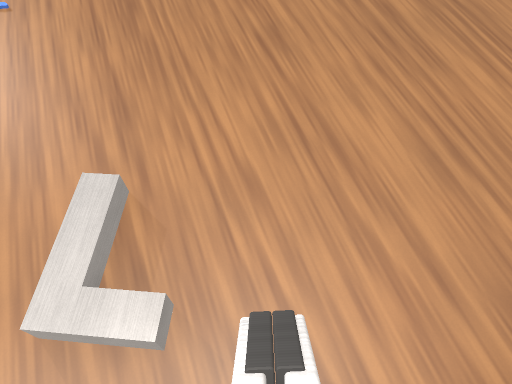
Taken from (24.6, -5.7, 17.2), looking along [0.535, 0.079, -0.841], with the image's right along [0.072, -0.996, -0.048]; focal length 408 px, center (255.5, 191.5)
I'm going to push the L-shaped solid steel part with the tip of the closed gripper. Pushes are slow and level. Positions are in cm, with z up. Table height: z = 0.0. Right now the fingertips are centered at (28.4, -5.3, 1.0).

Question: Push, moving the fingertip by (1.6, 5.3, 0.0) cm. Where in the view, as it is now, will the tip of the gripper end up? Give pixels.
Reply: (146, 287)

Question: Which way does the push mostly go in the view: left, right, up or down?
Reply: left

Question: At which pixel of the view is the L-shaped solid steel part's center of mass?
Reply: (94, 271)

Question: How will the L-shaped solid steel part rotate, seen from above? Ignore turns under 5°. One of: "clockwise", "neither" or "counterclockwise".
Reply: neither
